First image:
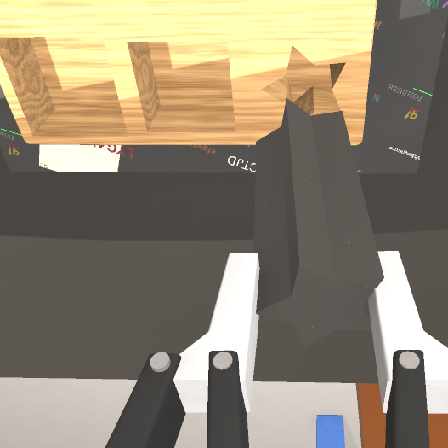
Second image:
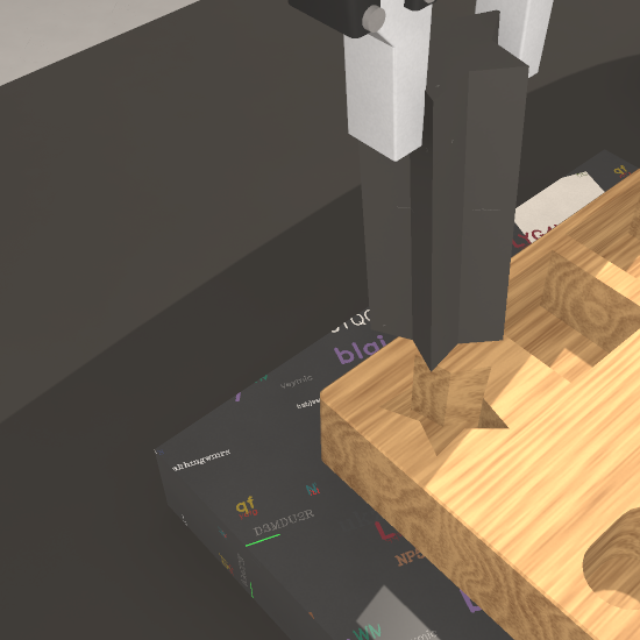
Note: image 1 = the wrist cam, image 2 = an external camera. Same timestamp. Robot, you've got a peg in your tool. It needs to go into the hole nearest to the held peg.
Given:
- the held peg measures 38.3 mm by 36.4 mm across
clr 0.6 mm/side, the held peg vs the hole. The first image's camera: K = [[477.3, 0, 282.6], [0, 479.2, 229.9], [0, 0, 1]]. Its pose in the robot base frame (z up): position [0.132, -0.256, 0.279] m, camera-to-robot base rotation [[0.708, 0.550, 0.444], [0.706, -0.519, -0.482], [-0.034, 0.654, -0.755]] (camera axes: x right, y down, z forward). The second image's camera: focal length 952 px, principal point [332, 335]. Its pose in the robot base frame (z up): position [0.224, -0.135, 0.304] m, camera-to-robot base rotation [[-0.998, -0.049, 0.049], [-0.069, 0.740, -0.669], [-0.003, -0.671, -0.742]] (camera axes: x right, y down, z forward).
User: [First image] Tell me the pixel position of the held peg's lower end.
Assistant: [303, 138]
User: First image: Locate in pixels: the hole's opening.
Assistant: [306, 89]
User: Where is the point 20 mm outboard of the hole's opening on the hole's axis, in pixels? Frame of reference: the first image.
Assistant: [306, 109]
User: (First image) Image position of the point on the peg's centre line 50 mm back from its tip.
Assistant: [312, 215]
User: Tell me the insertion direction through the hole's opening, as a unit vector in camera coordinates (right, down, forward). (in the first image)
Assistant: [0.03, -0.65, 0.76]
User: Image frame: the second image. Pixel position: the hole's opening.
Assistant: [446, 401]
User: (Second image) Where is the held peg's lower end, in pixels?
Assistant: [438, 318]
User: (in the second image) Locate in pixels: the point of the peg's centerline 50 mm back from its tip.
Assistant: [440, 187]
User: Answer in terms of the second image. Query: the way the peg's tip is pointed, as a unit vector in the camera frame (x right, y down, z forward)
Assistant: [0.07, 0.65, 0.75]
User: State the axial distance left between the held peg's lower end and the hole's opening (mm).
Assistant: 30 mm
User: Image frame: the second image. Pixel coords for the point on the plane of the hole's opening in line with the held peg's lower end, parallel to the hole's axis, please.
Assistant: [430, 383]
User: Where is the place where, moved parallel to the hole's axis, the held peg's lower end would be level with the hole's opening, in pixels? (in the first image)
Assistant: [303, 105]
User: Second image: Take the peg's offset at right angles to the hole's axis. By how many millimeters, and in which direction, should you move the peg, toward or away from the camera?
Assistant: 6 mm toward the camera
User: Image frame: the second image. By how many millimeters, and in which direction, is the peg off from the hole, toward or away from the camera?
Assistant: 6 mm away from the camera
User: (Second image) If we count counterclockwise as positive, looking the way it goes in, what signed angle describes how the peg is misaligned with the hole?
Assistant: 2°
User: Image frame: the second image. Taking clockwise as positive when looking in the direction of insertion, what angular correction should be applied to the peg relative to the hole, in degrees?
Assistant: 2°
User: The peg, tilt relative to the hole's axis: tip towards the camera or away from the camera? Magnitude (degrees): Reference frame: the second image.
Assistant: Away, 2°
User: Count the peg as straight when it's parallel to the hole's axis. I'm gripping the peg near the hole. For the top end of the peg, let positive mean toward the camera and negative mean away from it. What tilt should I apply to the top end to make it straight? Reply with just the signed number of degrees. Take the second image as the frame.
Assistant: -2
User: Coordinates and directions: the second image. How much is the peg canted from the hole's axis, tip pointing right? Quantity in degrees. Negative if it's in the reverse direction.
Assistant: 4
